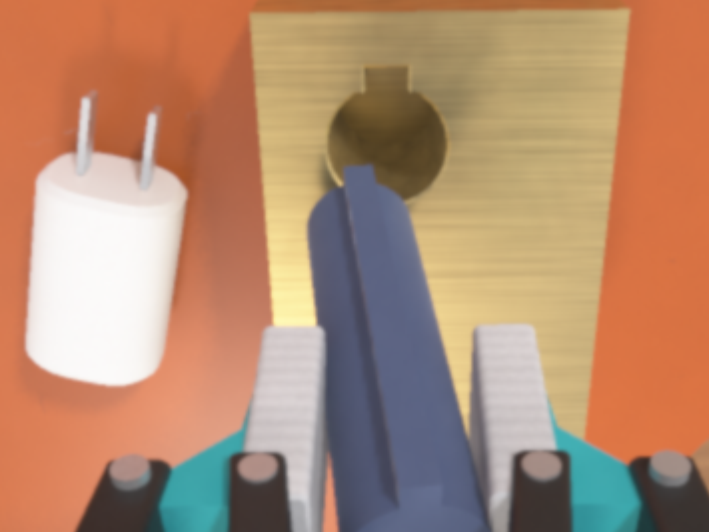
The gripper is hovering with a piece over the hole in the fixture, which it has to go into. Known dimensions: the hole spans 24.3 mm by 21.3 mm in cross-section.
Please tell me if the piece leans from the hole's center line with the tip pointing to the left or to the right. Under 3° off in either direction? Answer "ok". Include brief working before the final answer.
Tip at (359, 229)
50 mm back along its center line: (393, 415)
If it were straight, that would be at (348, 371)
The difference has a component of 47.3 px to the right
At about 7.3 px/mm, that's 47.3 / 7.3 = 6.5 mm
Its back end leans asin(6.5 / 50) = 7° that way, so its tip points to the left
Final answer: left
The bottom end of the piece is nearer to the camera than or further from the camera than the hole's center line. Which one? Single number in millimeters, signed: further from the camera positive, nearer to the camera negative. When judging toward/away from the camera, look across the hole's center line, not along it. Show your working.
Tip at (359, 229), hole at (387, 147)
Gap along the axis ≈ 7.9 mm
Pushed straight in, it lands at (360, 213)
Its miss has a component of 67.3 px further from the camera
Scale that way ≈ 5.36 px/mm
Offset = 67.3 / 5.36 = 12.6 mm
Final answer: 12.6
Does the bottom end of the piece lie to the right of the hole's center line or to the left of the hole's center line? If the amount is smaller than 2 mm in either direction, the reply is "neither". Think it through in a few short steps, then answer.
Tip at (359, 229), hole at (387, 147)
Gap along the axis ≈ 7.9 mm
Pushed straight in, it lands at (360, 213)
Its miss has a component of 23.2 px to the left
Scale that way ≈ 5.56 px/mm
Offset = 23.2 / 5.56 = 4.2 mm
Final answer: left
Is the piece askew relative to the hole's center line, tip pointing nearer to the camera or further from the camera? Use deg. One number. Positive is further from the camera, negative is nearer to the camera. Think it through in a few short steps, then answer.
Tip at (359, 229)
50 mm back along its center line: (393, 415)
If it were straight, that would be at (348, 371)
The difference has a component of 45.6 px further from the camera
At about 6.24 px/mm, that's 45.6 / 6.24 = 7.3 mm
Its back end leans asin(7.3 / 50) = 8° that way, so its tip points nearer to the camera
Final answer: -8
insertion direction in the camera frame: [0.00, -0.52, 0.85]
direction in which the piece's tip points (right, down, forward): [-0.12, -0.64, 0.76]
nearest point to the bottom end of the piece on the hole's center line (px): (386, 161)
